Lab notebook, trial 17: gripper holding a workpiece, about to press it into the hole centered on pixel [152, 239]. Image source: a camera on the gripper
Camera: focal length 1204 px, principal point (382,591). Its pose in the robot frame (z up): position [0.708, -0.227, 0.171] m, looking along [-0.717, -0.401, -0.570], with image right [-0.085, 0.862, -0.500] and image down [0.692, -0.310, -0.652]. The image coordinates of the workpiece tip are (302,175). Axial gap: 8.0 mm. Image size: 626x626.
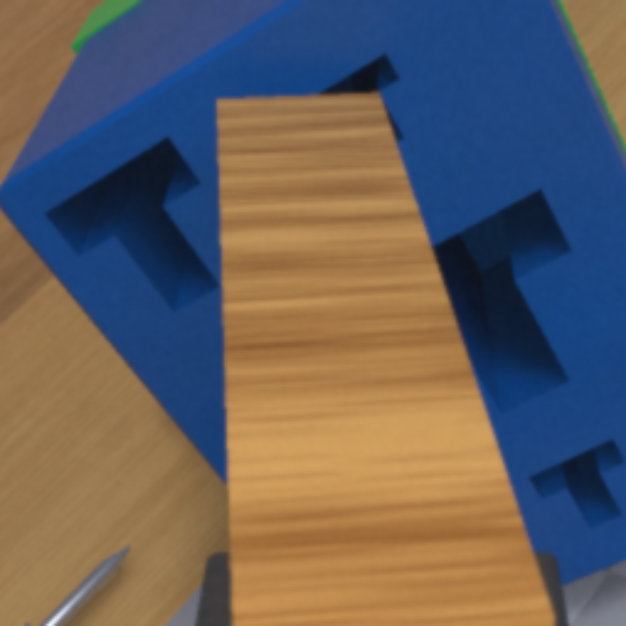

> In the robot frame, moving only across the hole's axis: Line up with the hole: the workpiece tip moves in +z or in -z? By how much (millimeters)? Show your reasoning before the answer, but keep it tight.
Move right ≈ -19.9 mm, along [-0.07, 0.68, -0.73]
Move away from the camera ≈ 20.3 mm, along [0.07, -0.73, -0.68]
z: -19.9 × -0.73 + 20.3 × -0.68 = 0.7 mm
So: +z, 0.7 mm

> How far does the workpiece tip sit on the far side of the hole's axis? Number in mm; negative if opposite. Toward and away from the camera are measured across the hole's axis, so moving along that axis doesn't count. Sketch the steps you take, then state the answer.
Tip at (302,175), hole at (152,239)
Gap along the axis ≈ 8.0 mm
Pushed straight in, it lands at (304,155)
Its miss has a component of 123.3 px toward the camera
Scale that way ≈ 6.06 px/mm
Offset = 123.3 / 6.06 = 20.3 mm
So: -20.3

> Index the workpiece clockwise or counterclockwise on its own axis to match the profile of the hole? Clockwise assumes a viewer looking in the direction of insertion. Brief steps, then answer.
Across its tip, its midline runs from (223,179) to (379,172)
Matched to the hole, that would run from (237,216) to (369,133)
So it's rolled about 30° clockwise
So: counterclockwise

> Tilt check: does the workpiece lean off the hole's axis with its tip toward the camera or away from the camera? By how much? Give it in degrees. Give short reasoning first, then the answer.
Tip at (302,175)
50 mm back along its center line: (329,342)
If it were straight, that would be at (282,345)
The difference has a component of 14.2 px toward the camera
At about 7.6 px/mm, that's 14.2 / 7.6 = 1.9 mm
Its tail end leans asin(1.9 / 50) = 2° that way, so its tip points away from the camera
So: away, 2°

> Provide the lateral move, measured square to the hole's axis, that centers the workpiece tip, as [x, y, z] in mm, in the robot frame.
[2.9, -28.3, 0.7]

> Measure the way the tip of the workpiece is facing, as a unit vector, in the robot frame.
[-0.98, -0.20, 0.05]

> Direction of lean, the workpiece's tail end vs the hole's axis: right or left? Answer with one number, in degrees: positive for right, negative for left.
6

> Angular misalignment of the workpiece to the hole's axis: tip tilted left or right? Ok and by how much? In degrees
left, 6°

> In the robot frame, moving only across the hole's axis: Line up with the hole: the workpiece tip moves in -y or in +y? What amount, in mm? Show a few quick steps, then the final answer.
Move right ≈ -19.9 mm, along [-0.07, 0.68, -0.73]
Move away from the camera ≈ 20.3 mm, along [0.07, -0.73, -0.68]
y: -19.9 × 0.68 + 20.3 × -0.73 = -28.4 mm
So: -y, 28.4 mm

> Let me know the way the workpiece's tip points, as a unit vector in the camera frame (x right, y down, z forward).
[-0.11, -0.65, 0.75]

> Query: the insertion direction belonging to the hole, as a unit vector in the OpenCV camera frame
[0.00, -0.66, 0.75]

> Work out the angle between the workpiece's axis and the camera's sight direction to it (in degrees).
22°

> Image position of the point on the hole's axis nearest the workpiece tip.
(145,262)
